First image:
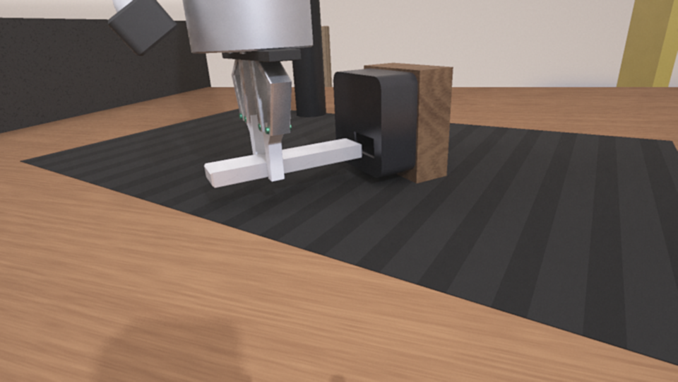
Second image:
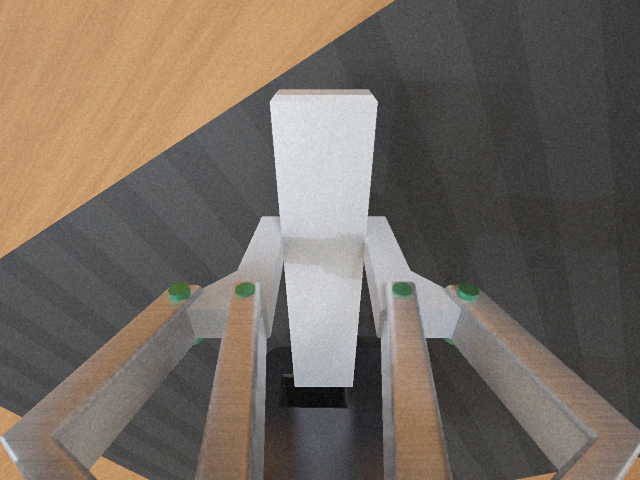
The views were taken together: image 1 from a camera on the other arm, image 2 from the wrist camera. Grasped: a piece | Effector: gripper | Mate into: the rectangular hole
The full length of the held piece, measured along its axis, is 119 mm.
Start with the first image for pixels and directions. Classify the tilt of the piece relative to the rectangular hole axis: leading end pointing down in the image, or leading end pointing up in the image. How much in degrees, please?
0.0°
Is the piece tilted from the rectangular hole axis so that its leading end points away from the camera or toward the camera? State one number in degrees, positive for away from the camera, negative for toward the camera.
0.0
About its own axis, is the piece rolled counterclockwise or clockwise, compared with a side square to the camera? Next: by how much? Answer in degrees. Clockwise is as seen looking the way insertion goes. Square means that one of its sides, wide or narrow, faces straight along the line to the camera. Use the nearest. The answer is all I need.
17.4° clockwise
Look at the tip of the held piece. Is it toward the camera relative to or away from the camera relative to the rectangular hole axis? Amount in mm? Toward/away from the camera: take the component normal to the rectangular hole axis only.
5.1 mm away
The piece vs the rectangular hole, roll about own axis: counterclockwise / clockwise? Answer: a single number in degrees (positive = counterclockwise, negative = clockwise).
0.8
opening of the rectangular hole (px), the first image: [363, 144]
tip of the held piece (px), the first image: [354, 147]
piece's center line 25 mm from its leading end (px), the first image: [327, 152]
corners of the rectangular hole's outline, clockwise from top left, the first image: [354, 132], [373, 139], [373, 156], [355, 148]
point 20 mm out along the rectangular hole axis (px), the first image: [342, 148]
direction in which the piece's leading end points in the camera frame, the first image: [0.88, -0.21, 0.42]
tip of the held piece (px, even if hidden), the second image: [323, 377]
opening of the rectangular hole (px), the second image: [313, 390]
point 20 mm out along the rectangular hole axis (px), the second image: [313, 363]
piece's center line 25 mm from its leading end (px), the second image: [323, 341]
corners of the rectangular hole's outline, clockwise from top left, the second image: [284, 375], [344, 376], [345, 406], [280, 405]
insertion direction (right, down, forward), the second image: [0.00, 0.83, 0.56]
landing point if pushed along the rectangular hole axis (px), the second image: [323, 385]
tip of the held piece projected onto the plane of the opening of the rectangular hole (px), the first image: [361, 146]
